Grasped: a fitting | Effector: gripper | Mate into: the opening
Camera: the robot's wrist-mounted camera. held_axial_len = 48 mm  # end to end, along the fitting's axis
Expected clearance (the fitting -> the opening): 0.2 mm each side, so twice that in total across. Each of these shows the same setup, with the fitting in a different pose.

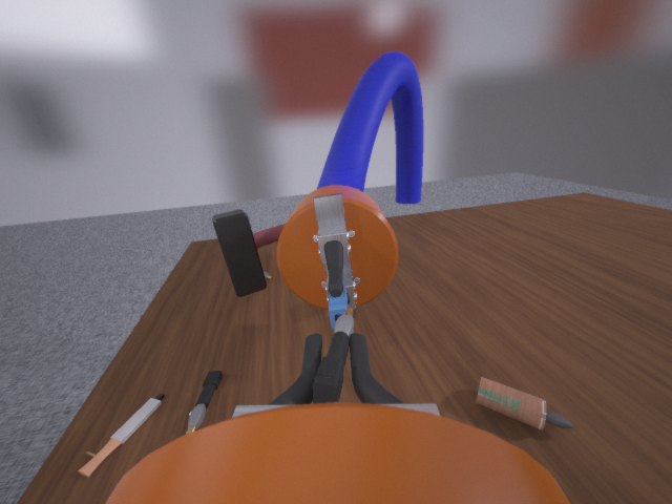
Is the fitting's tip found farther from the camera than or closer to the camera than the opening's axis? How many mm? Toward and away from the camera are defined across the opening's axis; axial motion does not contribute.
closer, 4.1 mm
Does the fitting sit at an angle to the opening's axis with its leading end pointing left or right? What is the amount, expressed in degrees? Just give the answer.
right, 11 degrees
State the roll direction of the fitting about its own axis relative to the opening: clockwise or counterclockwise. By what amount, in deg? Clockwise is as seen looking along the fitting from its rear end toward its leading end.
clockwise, 8 degrees
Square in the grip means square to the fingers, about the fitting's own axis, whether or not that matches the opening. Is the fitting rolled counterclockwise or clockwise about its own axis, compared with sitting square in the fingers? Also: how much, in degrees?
0 degrees
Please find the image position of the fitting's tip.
[349, 312]
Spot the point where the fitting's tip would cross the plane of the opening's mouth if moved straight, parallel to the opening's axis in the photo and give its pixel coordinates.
[349, 310]
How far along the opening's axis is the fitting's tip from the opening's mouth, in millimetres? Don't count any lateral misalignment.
1.4 mm

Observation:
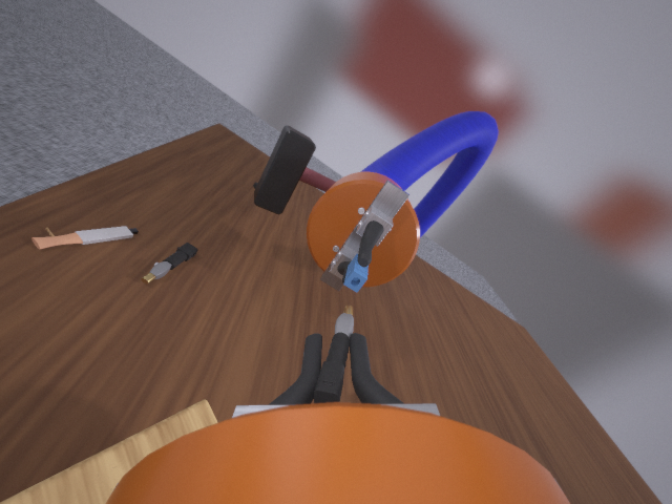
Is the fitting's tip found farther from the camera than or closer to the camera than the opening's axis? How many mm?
farther, 2.3 mm
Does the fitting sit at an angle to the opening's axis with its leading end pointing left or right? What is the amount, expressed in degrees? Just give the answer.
right, 3 degrees
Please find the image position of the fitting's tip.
[349, 309]
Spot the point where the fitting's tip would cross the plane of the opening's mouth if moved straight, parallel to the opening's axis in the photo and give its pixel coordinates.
[352, 285]
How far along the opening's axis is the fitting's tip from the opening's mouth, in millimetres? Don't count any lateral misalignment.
21.6 mm
